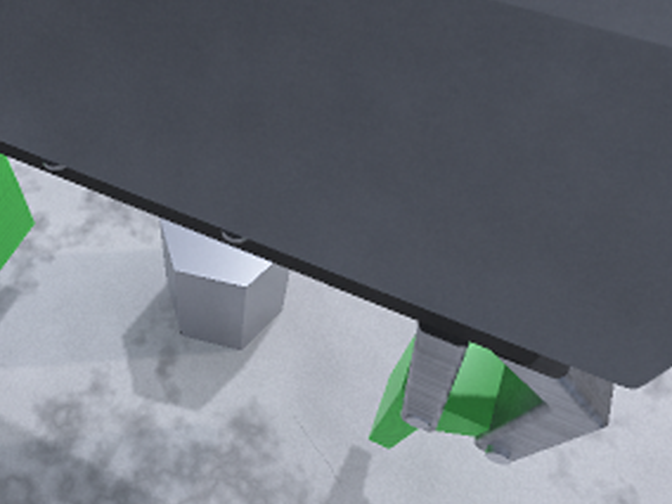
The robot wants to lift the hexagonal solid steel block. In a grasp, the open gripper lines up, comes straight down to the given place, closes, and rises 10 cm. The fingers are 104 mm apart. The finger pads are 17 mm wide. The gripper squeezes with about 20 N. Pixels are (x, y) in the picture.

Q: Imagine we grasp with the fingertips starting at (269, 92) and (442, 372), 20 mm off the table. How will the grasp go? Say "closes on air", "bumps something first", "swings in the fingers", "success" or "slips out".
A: closes on air
